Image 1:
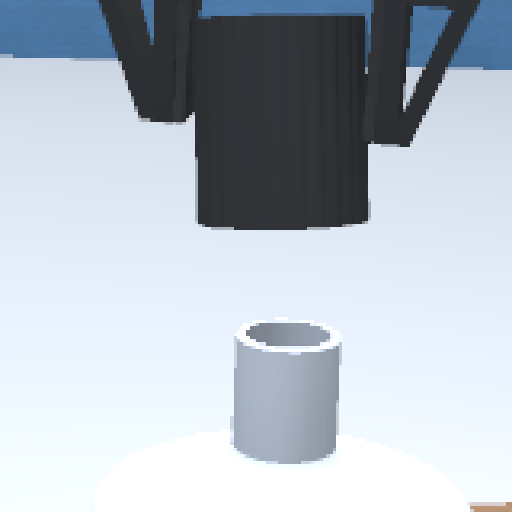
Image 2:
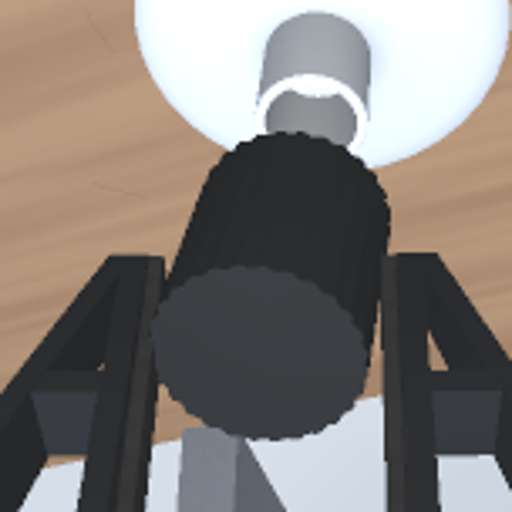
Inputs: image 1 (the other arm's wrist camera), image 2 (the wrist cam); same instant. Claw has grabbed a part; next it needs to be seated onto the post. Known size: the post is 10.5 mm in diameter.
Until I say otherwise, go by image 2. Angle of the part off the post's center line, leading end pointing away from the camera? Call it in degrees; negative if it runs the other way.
6.0
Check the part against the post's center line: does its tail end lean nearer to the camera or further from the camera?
nearer
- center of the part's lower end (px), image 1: (283, 220)
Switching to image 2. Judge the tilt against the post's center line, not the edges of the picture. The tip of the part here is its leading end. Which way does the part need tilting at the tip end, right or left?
Left
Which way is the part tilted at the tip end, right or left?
Right
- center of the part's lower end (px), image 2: (295, 215)
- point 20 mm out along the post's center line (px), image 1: (296, 135)
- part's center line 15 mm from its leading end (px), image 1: (279, 66)
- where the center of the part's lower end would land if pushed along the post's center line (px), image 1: (278, 337)
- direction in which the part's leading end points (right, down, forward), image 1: [0.02, 1.00, 0.05]
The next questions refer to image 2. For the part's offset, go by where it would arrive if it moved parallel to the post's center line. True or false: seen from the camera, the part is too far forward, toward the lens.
False
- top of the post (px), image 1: (288, 334)
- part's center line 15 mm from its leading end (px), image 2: (267, 319)
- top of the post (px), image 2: (311, 123)
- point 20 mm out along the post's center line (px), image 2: (297, 266)
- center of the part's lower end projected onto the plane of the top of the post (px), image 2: (303, 136)
